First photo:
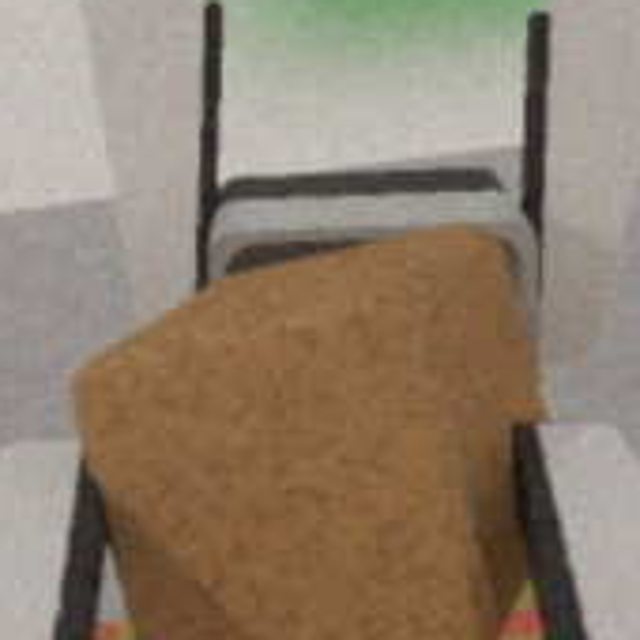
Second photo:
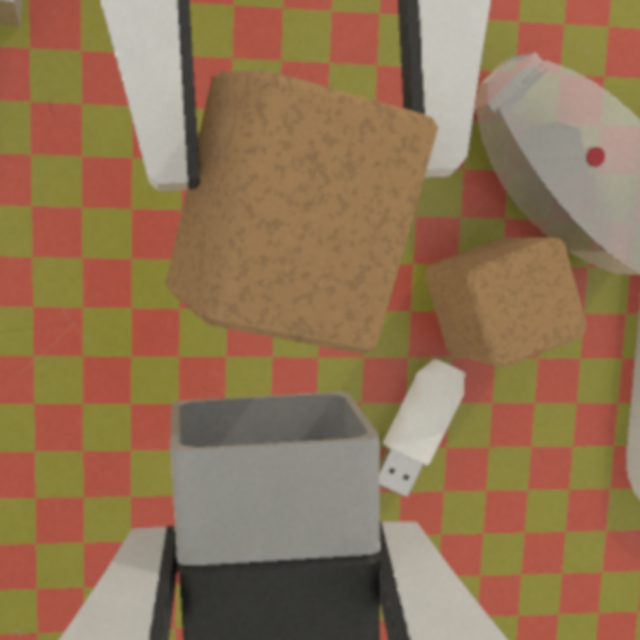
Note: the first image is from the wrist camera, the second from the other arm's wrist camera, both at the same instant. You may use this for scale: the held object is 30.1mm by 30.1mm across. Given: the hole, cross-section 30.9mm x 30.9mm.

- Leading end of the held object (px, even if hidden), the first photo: [384, 400]
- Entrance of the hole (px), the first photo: [377, 386]
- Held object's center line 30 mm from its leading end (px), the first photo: [298, 489]
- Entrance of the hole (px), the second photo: [267, 418]
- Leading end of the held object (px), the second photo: [264, 321]
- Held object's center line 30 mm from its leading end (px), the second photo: [310, 138]
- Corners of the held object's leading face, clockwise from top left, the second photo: [167, 289], [311, 318], [371, 356], [206, 324]
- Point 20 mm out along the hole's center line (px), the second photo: [262, 303]
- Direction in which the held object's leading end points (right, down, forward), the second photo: [-0.23, 0.94, 0.25]
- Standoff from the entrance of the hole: 17.5 mm
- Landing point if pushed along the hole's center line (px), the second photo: [268, 423]
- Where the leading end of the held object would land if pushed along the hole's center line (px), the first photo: [376, 357]

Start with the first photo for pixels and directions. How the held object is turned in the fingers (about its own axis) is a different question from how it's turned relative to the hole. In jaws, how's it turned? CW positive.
-13.5°

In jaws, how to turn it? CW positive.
+13.5°

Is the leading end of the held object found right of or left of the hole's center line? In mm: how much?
Left, 0.1 mm

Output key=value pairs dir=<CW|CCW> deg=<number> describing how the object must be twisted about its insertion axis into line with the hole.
dir=CW deg=13.3

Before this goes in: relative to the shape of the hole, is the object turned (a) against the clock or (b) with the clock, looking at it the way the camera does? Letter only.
a

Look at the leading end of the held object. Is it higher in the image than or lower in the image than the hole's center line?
Higher

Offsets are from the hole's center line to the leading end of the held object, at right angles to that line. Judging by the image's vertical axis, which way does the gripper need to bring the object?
Down

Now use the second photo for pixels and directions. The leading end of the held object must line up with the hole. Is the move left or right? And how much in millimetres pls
Left, 0.2 mm
